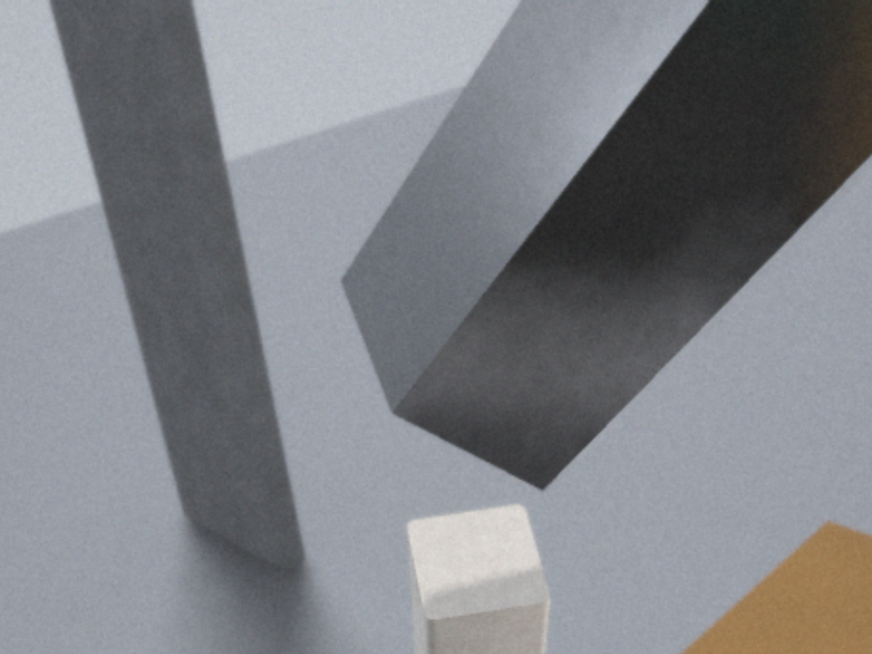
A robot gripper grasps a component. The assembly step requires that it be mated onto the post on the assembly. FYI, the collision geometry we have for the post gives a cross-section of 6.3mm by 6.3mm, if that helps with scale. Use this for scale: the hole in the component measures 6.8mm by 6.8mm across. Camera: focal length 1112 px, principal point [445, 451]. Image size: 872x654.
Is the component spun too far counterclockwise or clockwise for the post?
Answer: Clockwise
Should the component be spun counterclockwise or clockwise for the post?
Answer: Counterclockwise
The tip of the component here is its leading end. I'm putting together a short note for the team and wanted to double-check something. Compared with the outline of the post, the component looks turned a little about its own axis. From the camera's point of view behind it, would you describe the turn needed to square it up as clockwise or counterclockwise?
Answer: Counterclockwise
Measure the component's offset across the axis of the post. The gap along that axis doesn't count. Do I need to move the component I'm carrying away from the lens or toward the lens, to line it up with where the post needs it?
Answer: I need to move it toward the lens.
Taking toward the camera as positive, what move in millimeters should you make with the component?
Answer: 2 mm
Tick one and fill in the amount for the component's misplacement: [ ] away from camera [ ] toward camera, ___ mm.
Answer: Away from camera, 2 mm
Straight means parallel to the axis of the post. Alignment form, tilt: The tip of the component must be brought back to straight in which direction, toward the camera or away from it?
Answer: The tip must be brought back 2° away from the camera.
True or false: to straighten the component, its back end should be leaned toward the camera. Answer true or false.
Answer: true
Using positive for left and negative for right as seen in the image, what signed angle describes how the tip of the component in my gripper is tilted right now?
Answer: 31°
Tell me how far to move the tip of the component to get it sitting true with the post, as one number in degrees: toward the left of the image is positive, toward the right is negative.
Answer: -31°
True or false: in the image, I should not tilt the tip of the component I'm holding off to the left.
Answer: True
